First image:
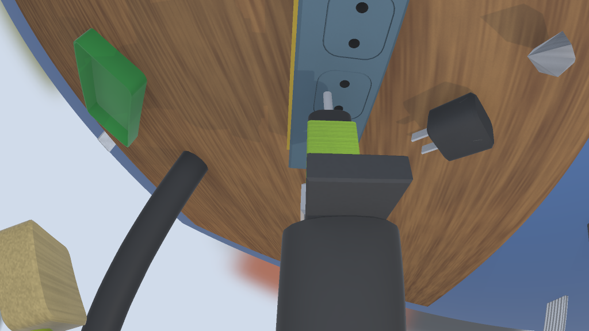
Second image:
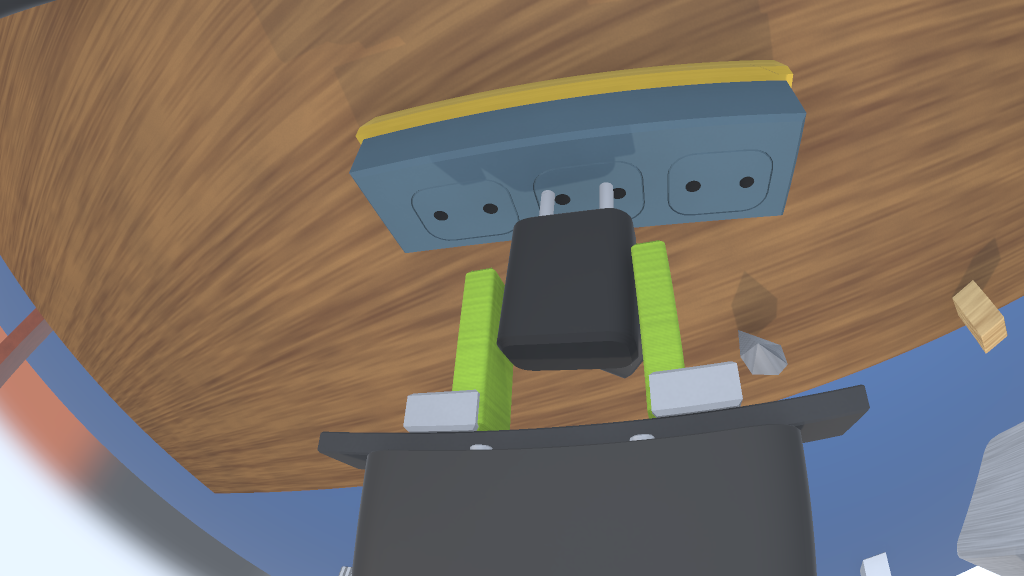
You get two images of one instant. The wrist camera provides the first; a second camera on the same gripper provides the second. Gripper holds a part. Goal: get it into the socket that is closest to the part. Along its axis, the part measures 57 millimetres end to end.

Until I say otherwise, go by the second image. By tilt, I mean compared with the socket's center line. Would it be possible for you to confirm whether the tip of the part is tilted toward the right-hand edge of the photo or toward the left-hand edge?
It is tilted toward the right-hand edge.
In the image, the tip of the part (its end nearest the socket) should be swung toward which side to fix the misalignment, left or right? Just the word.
left
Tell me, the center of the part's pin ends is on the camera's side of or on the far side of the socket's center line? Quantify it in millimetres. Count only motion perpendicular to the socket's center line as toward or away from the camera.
7.9 mm to the camera's side
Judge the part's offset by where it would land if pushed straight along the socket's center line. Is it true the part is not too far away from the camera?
Yes
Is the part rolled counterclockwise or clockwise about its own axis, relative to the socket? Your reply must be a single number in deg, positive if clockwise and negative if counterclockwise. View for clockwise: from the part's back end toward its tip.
-4
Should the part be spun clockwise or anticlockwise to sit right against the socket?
clockwise
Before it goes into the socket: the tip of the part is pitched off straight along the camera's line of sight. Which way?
Toward the lens
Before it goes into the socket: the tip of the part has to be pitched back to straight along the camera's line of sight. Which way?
Away from the lens
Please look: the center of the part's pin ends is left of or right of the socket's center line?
Left
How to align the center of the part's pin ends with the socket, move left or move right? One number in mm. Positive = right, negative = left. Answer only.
+4.2
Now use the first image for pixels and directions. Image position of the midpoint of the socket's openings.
[341, 96]
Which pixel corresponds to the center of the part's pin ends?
[326, 105]
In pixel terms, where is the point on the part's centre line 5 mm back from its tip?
[326, 112]
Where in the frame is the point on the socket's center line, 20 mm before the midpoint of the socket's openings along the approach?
[344, 124]
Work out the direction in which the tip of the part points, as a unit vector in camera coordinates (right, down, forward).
[0.02, -0.87, 0.49]
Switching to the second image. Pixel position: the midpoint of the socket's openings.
[590, 196]
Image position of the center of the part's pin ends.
[576, 189]
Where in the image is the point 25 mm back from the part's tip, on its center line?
[573, 253]
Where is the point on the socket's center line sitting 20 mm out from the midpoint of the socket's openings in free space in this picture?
[592, 242]
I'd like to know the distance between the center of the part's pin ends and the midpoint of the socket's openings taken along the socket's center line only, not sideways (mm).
4.5
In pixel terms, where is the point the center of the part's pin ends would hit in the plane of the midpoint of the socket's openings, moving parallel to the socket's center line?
[576, 180]
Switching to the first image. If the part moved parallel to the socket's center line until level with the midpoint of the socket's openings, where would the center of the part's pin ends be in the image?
[325, 99]
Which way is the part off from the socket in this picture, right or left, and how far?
Left, 8.8 mm
